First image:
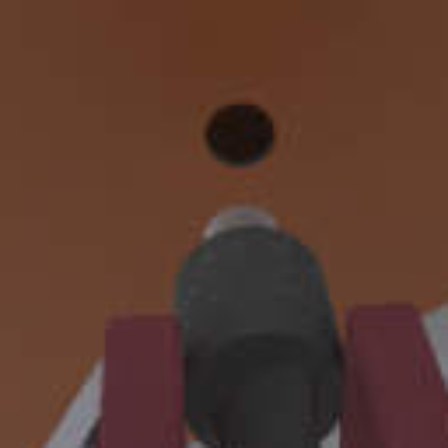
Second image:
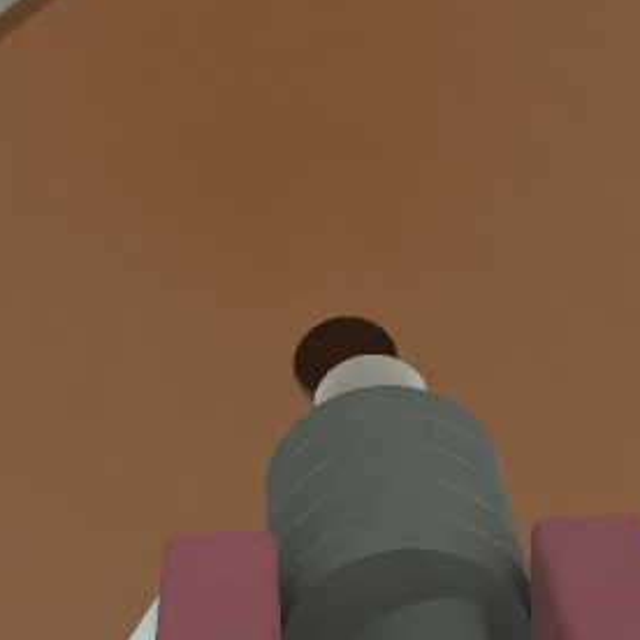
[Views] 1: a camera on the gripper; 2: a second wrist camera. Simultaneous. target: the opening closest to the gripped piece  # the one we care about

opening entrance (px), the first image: [240, 135]
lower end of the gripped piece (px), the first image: [242, 237]
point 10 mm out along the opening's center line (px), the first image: [243, 168]
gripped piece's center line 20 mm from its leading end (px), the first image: [255, 332]
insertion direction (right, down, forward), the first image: [0.00, -0.52, 0.85]
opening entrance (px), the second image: [345, 364]
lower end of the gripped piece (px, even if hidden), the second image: [371, 404]
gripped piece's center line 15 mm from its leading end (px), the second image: [386, 509]
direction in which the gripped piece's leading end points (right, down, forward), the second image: [-0.02, -0.51, 0.86]
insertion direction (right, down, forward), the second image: [-0.05, -0.50, 0.87]
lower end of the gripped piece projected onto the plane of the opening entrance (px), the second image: [351, 309]
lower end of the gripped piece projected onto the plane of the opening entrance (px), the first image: [236, 171]

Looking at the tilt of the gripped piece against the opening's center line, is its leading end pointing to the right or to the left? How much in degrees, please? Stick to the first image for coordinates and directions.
left, 2°

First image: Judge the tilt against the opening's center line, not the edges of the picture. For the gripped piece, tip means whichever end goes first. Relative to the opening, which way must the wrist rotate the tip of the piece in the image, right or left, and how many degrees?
Right, 2 degrees

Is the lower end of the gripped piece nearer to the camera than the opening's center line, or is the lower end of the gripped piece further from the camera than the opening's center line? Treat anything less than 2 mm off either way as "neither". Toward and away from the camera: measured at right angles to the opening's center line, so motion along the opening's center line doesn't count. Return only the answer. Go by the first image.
further

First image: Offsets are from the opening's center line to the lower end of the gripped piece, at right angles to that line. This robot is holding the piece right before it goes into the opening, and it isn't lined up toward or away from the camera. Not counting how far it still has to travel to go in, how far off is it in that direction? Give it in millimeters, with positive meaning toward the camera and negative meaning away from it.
-5 mm

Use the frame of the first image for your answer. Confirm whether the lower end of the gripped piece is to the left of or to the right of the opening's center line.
left

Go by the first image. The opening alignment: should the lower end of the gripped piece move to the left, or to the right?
right

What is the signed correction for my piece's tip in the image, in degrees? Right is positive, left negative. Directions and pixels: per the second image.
-2°

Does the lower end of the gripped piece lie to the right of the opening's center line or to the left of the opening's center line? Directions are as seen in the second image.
right

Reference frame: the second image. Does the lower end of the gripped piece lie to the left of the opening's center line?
no
